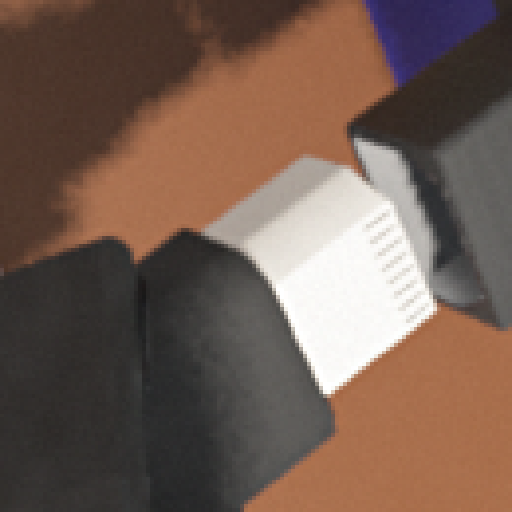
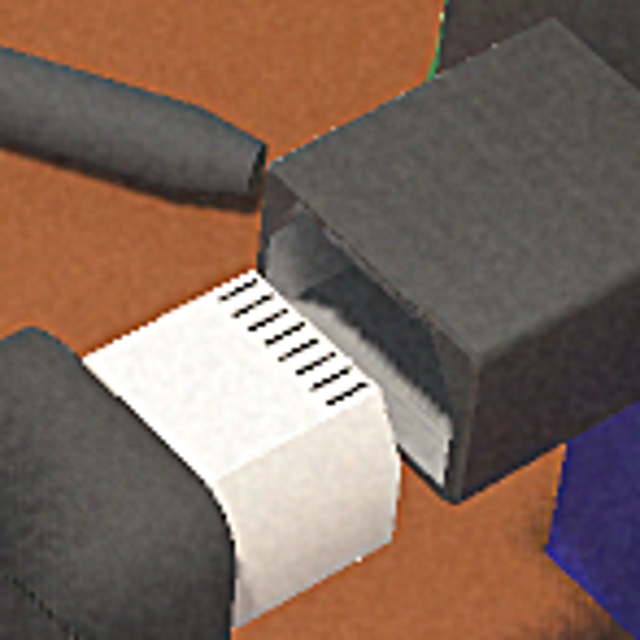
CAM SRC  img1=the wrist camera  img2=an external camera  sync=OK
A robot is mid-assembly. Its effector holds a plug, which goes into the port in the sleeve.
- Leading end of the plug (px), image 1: [376, 241]
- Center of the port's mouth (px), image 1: [422, 228]
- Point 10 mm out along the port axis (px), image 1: [348, 284]
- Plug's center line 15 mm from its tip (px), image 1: [265, 325]
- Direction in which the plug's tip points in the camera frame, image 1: [0.79, -0.57, 0.24]
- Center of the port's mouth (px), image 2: [358, 337]
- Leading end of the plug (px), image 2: [311, 391]
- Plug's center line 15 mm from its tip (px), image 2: [136, 486]
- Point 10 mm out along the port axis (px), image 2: [243, 400]
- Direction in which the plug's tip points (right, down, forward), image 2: [0.78, -0.44, 0.45]
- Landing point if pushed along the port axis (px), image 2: [354, 367]
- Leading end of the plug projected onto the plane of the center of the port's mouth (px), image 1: [403, 221]
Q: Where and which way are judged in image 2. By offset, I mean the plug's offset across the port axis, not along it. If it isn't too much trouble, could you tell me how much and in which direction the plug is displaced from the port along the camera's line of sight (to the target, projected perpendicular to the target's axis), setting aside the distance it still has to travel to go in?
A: 2.6 mm away from the camera
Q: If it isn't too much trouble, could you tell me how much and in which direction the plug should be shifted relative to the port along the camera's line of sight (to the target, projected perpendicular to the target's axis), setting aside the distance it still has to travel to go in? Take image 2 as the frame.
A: 2.6 mm toward the camera
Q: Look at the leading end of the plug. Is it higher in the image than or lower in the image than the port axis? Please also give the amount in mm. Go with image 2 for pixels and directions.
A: 1.7 mm lower
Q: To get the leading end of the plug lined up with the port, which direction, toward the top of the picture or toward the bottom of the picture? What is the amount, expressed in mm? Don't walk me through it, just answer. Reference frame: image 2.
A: 1.7 mm up
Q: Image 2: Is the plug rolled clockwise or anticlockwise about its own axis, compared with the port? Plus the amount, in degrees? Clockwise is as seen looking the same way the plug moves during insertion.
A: 1° anticlockwise
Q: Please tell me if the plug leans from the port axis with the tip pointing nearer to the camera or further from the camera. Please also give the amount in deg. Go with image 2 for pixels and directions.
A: 1° further
